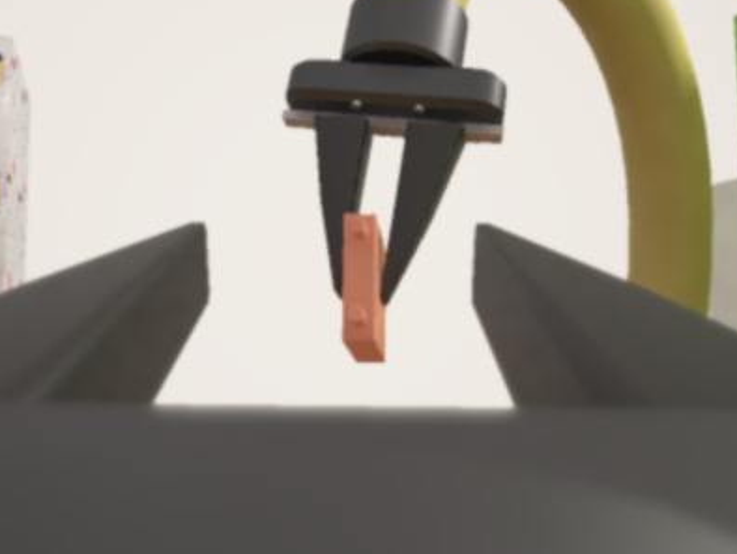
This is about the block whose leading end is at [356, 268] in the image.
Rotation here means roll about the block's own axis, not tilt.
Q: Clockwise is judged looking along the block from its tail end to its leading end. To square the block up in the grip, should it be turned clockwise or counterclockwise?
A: counterclockwise
